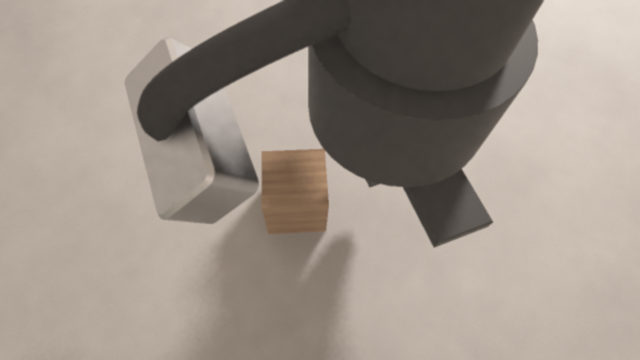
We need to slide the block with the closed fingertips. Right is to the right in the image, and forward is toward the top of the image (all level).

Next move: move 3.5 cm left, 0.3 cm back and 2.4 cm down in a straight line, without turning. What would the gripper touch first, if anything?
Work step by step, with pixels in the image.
Path of the gripper's tip: [374, 178] to [308, 200]
Height above the table: 2.8 cm to 0.4 cm
After 1.9 cm, a finger hits the block at [325, 164].
Answer: The block
